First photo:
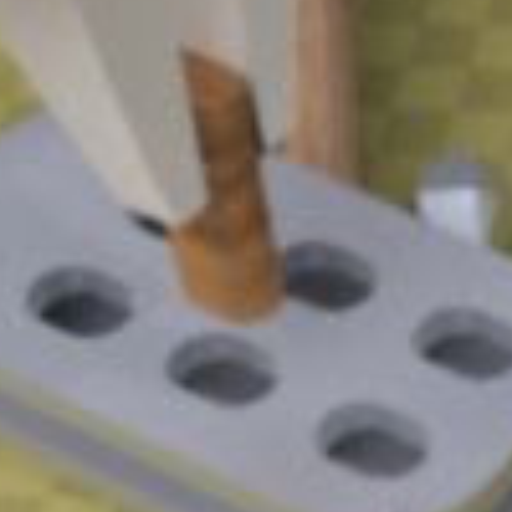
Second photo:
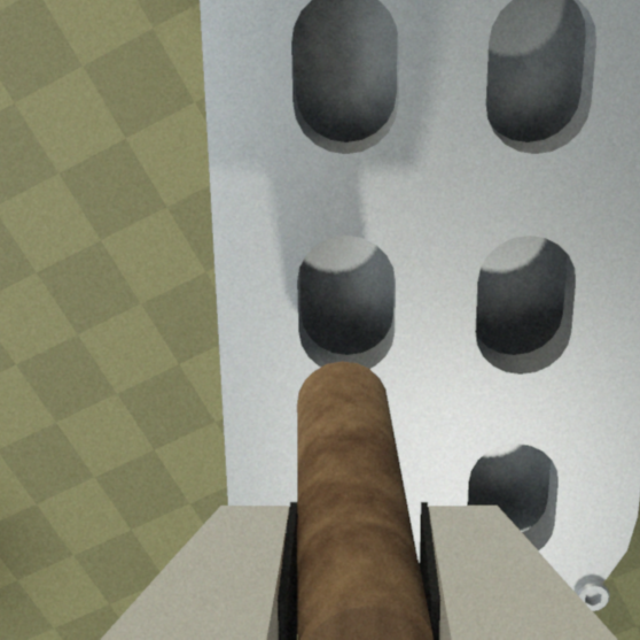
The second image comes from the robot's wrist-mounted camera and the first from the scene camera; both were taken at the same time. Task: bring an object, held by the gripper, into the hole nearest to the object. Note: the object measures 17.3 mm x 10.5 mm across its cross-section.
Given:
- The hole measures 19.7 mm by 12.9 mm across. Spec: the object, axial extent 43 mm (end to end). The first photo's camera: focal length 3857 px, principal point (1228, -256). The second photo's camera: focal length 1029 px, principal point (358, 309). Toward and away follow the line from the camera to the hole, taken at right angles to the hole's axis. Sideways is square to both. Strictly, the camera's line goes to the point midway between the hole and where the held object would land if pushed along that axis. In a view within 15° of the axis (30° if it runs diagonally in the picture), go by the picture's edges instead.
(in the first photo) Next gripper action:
Swing the object's back end 3 deg toward the camera, pivoting on its tip. Shift the object 4 mm left and 6 mm away from the camera. Then guide it straight in.
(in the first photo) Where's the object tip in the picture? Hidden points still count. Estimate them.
(233, 295)
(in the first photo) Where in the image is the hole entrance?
(224, 369)
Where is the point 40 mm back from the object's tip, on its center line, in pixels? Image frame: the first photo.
(193, 94)
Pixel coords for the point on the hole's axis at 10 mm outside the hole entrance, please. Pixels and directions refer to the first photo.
(212, 325)
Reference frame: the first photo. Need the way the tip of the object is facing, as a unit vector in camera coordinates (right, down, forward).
[0.00, 0.83, 0.56]
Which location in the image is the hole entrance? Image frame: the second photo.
(346, 307)
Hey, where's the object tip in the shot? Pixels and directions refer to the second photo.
(342, 427)
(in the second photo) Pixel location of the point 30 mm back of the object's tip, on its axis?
(357, 586)
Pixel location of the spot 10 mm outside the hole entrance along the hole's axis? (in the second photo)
(345, 337)
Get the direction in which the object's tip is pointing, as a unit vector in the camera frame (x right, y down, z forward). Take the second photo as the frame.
[-0.06, -0.36, 0.93]
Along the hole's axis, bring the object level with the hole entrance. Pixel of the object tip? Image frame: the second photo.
(344, 354)
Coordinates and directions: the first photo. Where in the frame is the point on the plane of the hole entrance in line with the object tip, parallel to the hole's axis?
(256, 386)
